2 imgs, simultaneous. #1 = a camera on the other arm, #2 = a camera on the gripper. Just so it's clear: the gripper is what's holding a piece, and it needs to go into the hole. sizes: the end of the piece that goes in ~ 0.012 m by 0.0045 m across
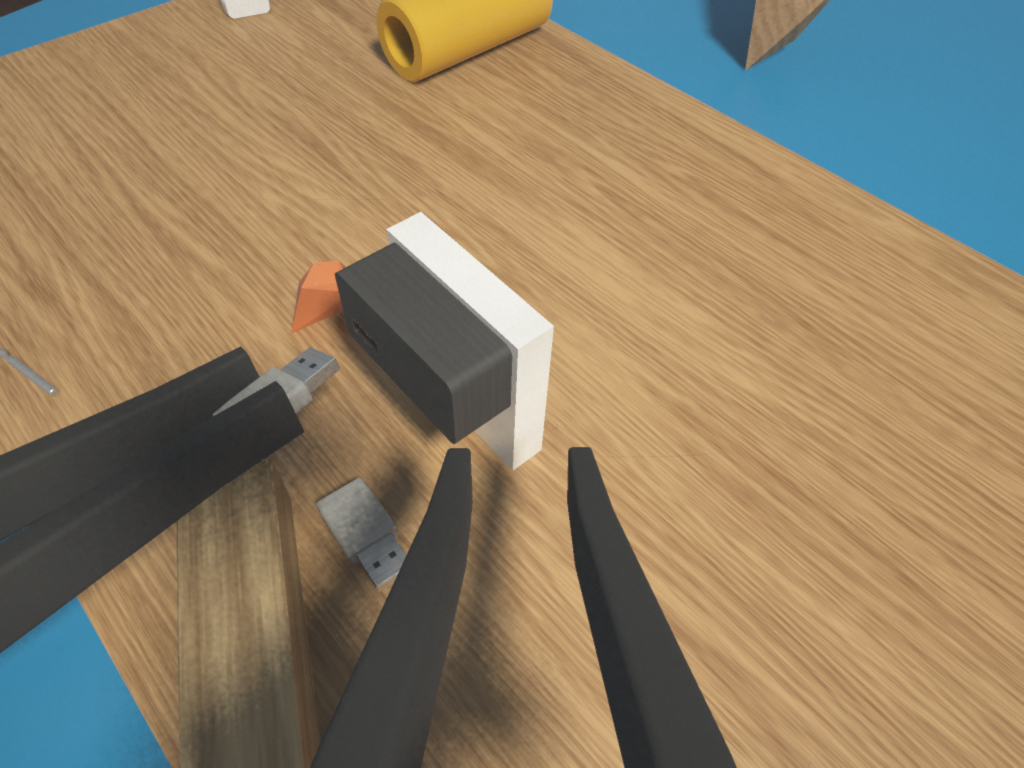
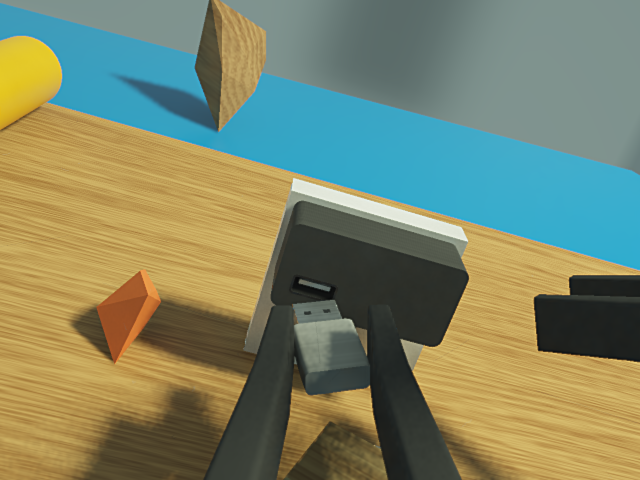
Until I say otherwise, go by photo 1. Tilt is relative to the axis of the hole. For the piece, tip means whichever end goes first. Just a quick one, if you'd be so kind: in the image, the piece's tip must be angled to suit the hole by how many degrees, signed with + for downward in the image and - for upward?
+8°

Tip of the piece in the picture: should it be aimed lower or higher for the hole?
lower

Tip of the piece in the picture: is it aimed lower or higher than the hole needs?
higher

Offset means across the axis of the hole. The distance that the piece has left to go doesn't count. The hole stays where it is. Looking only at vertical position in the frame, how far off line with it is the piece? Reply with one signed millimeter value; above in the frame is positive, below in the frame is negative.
+0.6 mm

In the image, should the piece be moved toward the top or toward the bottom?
Bottom

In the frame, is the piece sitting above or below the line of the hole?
Above

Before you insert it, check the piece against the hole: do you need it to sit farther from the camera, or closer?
Farther

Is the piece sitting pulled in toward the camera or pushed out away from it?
Pulled in toward the camera, 0.8 mm.

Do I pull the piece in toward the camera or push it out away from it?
Push it out away from the camera, 0.8 mm.

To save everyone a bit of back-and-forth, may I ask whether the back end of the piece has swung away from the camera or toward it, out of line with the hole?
Toward

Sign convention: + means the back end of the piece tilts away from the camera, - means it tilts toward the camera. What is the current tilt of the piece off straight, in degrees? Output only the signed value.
-8

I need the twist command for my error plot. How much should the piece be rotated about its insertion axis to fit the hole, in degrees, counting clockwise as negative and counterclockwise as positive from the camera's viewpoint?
-18°

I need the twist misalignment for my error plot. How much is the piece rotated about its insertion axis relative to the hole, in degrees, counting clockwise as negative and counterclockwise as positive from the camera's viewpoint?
18°

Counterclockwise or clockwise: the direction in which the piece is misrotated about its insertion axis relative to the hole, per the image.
counterclockwise
